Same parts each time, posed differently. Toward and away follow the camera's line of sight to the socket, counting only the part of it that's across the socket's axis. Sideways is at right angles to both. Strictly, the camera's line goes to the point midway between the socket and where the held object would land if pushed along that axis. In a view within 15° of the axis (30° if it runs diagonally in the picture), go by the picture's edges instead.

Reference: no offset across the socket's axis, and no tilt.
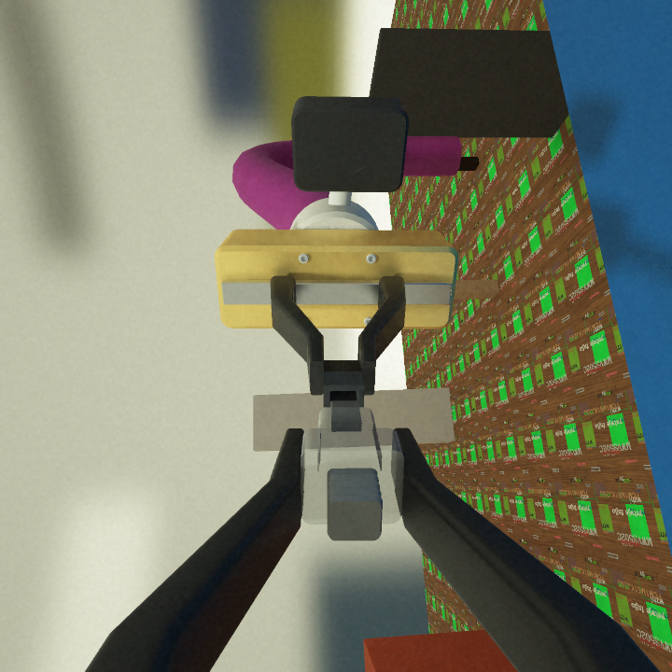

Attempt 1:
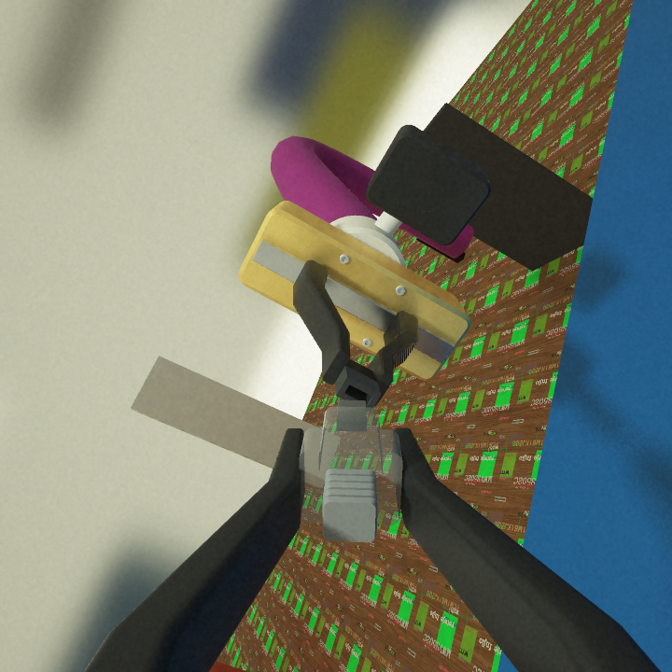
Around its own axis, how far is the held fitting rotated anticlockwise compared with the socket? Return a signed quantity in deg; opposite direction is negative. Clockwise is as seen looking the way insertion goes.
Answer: 29

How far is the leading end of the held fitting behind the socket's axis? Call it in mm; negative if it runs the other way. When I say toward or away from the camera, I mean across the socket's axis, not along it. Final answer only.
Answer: -2.4

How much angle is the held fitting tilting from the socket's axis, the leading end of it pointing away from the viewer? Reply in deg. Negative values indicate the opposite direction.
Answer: -2

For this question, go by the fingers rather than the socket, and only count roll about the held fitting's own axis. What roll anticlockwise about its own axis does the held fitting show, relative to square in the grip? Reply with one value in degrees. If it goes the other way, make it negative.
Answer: 0

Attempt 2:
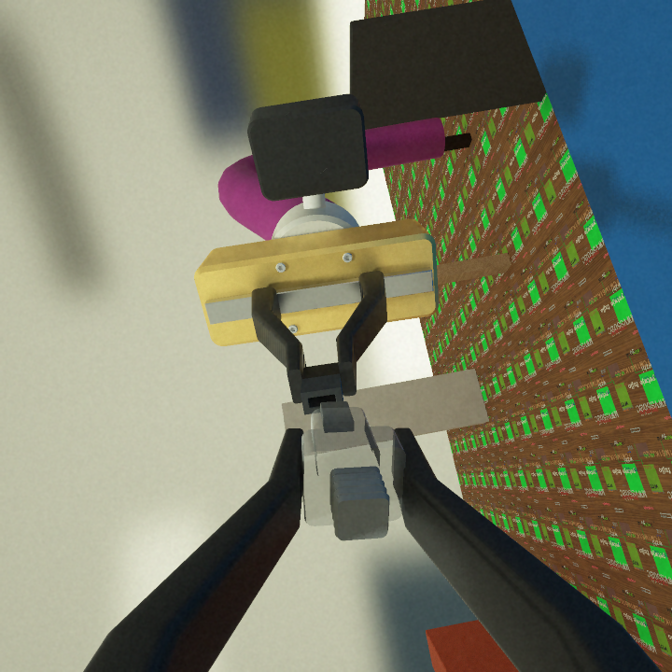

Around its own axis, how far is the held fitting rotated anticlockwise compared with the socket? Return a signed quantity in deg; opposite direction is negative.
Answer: -9

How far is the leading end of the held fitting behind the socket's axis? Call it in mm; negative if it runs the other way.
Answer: -1.4

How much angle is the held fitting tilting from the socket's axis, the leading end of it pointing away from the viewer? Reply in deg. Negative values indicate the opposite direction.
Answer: 0

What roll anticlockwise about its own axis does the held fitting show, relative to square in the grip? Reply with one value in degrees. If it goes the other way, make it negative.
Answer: 0

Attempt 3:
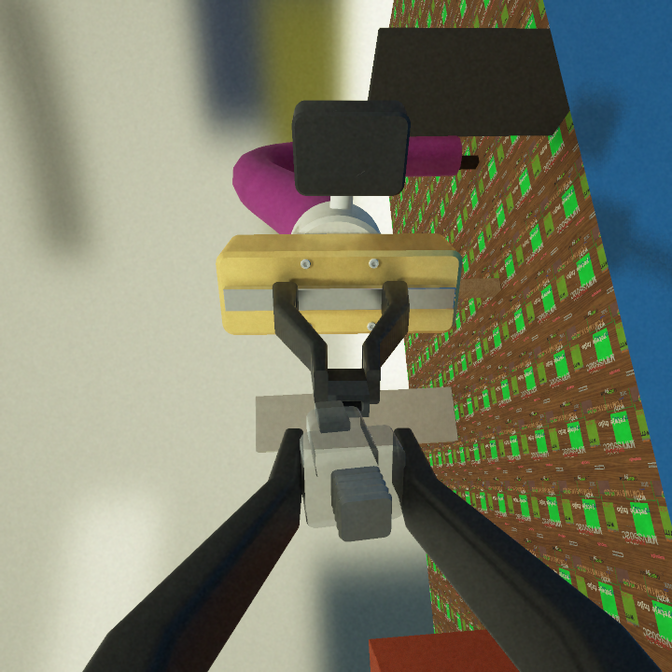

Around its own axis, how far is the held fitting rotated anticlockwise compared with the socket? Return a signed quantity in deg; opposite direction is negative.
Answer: 1

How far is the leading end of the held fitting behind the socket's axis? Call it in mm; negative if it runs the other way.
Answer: -2.5

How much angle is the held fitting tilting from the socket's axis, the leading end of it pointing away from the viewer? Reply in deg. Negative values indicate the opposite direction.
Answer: 0

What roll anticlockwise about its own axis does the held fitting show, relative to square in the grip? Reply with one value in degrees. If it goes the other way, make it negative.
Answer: 1

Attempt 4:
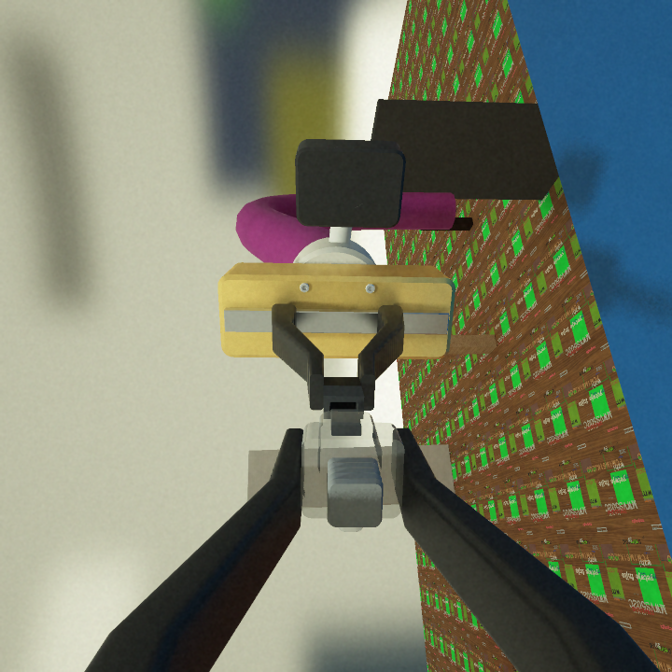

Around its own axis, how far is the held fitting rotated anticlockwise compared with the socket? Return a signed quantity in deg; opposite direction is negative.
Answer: 0

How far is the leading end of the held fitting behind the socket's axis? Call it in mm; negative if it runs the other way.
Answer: 0.0

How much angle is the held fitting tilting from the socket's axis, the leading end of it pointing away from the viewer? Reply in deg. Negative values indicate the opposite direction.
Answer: 0

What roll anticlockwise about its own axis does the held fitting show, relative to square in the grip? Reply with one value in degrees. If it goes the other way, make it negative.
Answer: -1

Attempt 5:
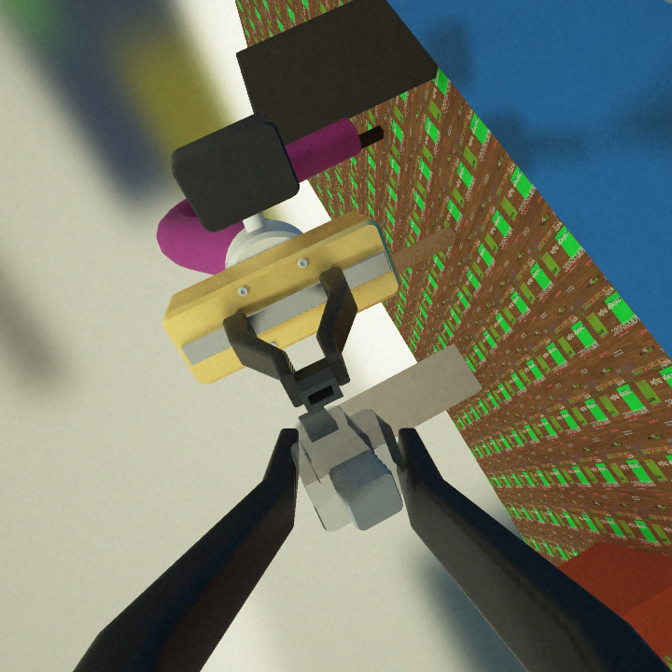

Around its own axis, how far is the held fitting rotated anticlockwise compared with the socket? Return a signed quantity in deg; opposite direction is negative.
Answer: -4

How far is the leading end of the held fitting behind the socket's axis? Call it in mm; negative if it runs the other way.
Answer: 0.5

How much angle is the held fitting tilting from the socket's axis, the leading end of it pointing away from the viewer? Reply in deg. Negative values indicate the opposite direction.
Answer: 1

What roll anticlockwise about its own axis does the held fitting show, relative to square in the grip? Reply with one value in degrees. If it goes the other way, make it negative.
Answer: 22

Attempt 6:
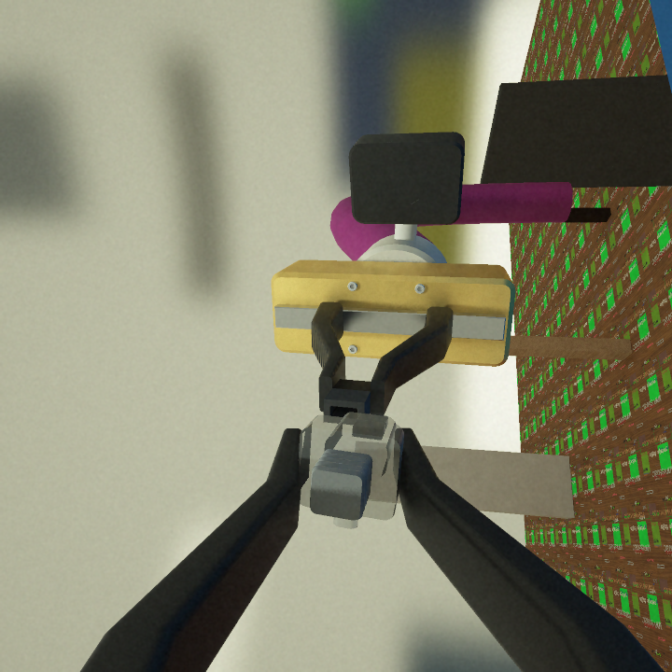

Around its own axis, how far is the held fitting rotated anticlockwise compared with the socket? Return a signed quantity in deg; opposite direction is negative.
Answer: -2

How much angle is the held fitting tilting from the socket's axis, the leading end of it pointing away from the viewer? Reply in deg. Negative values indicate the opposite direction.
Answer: 4

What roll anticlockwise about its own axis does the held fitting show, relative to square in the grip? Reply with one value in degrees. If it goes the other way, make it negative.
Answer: -4
